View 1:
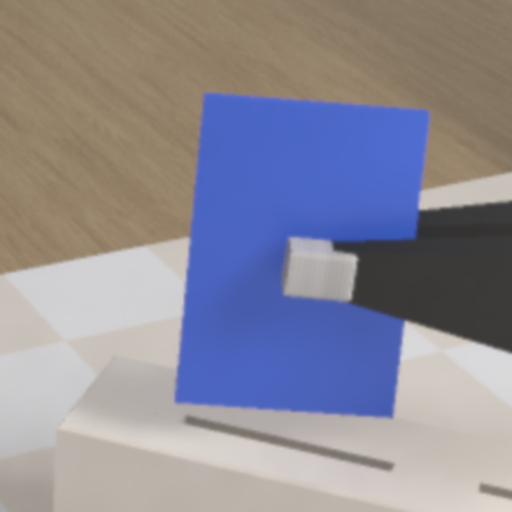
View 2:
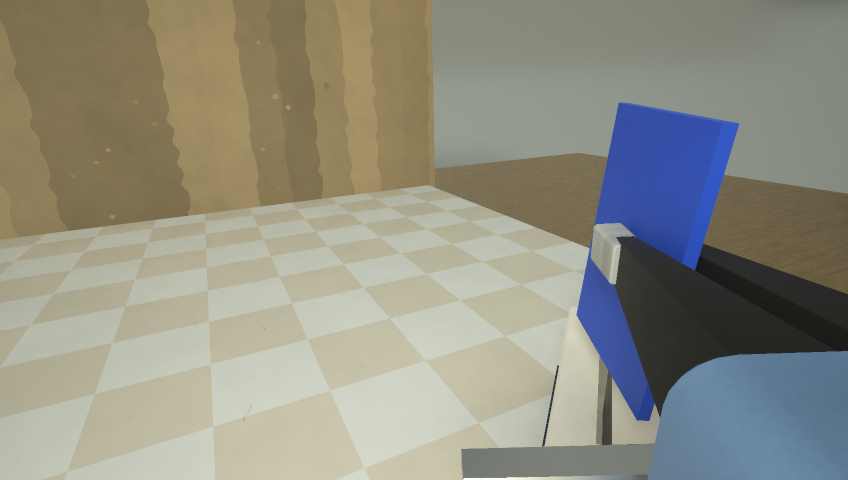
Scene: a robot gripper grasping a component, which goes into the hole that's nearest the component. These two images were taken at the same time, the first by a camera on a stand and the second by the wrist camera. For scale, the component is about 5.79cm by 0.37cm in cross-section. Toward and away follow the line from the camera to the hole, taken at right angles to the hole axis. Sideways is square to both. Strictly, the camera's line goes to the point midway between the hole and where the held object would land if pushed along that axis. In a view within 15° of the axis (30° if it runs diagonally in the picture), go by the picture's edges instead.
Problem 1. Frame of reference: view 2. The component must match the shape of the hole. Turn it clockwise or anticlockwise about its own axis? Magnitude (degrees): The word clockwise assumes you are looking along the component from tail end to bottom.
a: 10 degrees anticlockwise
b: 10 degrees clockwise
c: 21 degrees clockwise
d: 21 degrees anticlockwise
c
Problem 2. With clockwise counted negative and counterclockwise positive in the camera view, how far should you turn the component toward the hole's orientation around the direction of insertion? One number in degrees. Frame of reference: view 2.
-21°
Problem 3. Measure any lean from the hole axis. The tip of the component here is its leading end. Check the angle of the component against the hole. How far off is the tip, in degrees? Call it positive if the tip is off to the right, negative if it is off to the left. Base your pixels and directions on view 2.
-5°
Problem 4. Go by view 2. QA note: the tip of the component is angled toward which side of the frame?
Left
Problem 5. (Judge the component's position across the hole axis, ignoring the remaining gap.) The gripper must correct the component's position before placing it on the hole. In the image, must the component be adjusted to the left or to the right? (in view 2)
To the right
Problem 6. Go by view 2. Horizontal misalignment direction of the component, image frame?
left
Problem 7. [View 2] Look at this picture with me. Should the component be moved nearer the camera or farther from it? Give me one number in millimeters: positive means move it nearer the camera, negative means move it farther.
+1 mm
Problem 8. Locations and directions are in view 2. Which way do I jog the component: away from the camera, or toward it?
toward
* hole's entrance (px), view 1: (286, 442)
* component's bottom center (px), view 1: (283, 408)
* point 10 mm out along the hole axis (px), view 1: (288, 409)
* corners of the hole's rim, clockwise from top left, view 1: (184, 414), (395, 463), (391, 472), (179, 422)
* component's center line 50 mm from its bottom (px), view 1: (303, 230)
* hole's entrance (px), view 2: (604, 386)
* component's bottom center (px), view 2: (606, 359)
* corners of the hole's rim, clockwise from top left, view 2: (599, 342), (611, 344), (612, 447), (595, 443)
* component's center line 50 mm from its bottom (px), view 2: (638, 226)
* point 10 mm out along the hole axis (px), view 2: (608, 362)
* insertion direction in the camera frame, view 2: [0.03, 0.94, 0.33]
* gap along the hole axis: 10 mm
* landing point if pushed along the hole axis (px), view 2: (603, 384)
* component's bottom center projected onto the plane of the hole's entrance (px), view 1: (281, 443)
